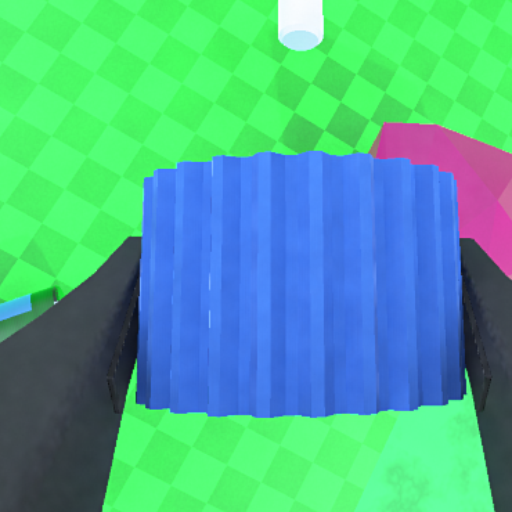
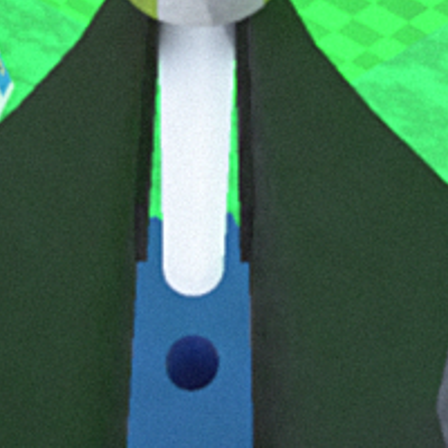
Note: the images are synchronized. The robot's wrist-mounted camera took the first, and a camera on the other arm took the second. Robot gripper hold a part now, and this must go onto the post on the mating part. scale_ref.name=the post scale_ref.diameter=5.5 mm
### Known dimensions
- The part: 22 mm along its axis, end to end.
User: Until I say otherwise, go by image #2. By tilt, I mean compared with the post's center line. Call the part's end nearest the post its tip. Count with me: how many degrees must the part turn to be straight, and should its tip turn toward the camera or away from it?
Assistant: 9 degrees, away from the camera.
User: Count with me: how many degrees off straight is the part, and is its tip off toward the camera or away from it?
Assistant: 9 degrees, toward the camera.
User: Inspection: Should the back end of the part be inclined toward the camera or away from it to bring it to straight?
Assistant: The back end should be inclined 9° toward the camera.
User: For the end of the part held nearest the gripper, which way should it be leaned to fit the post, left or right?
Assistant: left
